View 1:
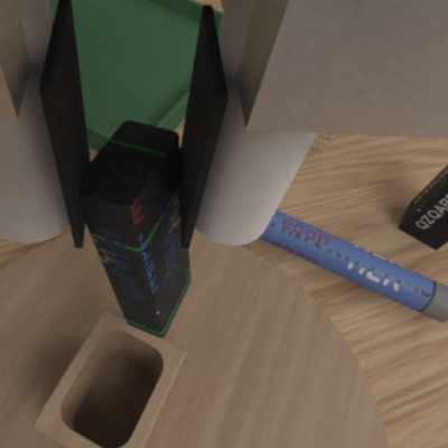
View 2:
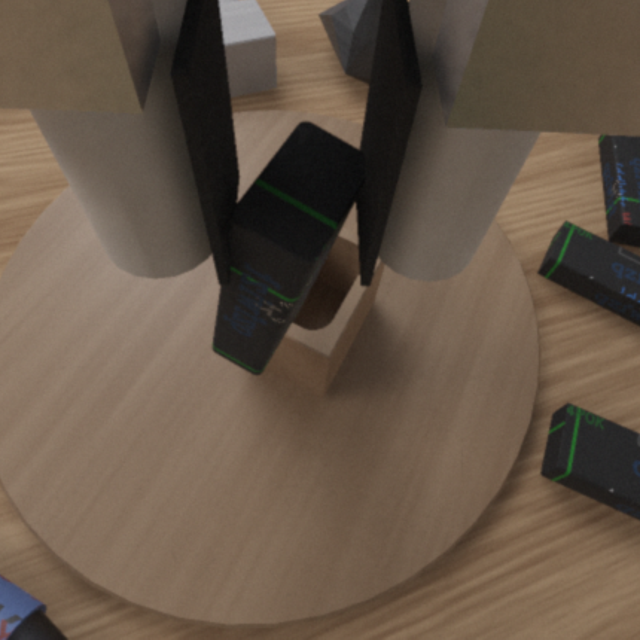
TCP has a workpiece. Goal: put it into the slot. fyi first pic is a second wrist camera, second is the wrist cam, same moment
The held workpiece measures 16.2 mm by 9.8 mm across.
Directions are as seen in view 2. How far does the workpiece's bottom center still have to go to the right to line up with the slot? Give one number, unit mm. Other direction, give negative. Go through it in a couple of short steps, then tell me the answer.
Bottom at [258, 324], slot at [313, 275]
Gap along the axis ≈ 10.4 mm
Pushed straight in, it lands at [261, 347]
Its miss has a component of 52.0 px to the left
Scale that way ≈ 4.99 px/mm
Offset = 52.0 / 4.99 = 10.4 mm
Answer: 10.4
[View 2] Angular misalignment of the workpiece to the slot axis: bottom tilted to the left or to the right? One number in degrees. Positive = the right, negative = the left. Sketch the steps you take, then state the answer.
Bottom at [258, 324]
30 mm back along its center line: [285, 248]
If it were straight, that would be at [247, 227]
The difference has a component of 38.4 px to the right
At about 7.83 px/mm, that's 38.4 / 7.83 = 4.9 mm
Its top leans asin(4.9 / 30) = 9° that way, so its bottom points to the left
Answer: -9
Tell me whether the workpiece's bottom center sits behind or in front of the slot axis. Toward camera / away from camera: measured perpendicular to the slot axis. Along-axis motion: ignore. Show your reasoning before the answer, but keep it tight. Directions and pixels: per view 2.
Bottom at [258, 324], slot at [313, 275]
Gap along the axis ≈ 10.4 mm
Pushed straight in, it lands at [261, 347]
Its miss has a component of 70.9 px toward the viewer
Scale that way ≈ 4.48 px/mm
Offset = 70.9 / 4.48 = 15.8 mm
Answer: in front
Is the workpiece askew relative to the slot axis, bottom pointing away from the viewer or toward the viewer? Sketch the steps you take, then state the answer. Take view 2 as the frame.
Bottom at [258, 324]
30 mm back along its center line: [285, 248]
If it were straight, that would be at [247, 227]
The difference has a component of 18.3 px toward the viewer
At about 6.43 px/mm, that's 18.3 / 6.43 = 2.8 mm
Its top leans asin(2.8 / 30) = 5° that way, so its bottom points away from the viewer
Answer: away
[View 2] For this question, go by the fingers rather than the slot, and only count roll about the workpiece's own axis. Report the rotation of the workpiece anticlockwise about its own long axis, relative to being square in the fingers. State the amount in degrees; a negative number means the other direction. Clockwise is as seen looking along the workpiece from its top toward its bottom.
-28
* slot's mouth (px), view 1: [114, 385]
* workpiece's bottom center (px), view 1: [159, 300]
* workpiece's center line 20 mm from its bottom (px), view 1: [148, 252]
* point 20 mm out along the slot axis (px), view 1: [111, 363]
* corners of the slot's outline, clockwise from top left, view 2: [304, 219], [372, 251], [322, 338], [248, 301]
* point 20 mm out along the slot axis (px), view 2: [317, 220]
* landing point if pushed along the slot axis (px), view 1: [157, 315]
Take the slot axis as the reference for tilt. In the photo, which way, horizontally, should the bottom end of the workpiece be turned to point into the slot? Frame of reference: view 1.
Left
